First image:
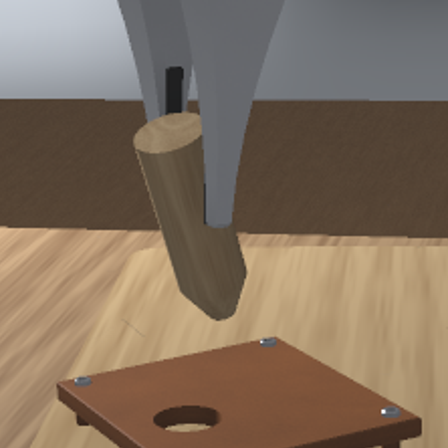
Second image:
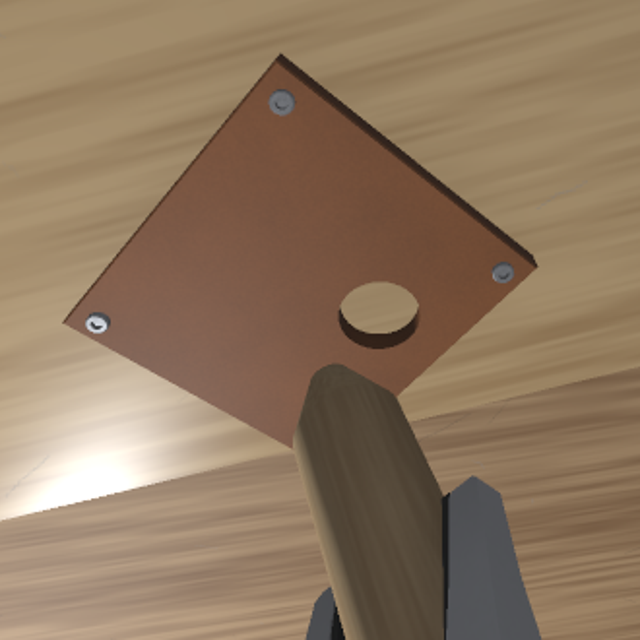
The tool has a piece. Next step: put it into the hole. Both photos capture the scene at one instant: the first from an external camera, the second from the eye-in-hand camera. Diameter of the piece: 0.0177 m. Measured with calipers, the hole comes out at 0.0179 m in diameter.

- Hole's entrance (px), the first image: [187, 418]
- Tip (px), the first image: [222, 312]
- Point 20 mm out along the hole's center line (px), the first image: [184, 345]
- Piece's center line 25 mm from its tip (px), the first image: [198, 231]
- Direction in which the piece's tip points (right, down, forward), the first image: [0.28, 0.76, 0.59]
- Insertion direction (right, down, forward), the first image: [0.06, 0.93, 0.37]
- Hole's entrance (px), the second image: [379, 316]
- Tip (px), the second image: [329, 379]
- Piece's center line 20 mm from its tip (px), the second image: [367, 478]
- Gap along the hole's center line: 2.67 cm
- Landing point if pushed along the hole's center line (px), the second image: [338, 289]
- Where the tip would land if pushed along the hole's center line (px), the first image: [225, 409]
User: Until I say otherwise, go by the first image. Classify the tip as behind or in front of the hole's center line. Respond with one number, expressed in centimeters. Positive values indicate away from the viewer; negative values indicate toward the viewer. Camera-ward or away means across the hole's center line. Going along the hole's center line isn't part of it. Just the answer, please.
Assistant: +0.51
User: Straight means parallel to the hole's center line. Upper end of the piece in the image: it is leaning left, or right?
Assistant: left
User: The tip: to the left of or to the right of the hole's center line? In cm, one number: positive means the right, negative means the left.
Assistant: +0.99
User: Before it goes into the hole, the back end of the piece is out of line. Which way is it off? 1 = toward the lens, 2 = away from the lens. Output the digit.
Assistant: 1
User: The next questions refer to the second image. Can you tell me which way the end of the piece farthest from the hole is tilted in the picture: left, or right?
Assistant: Right
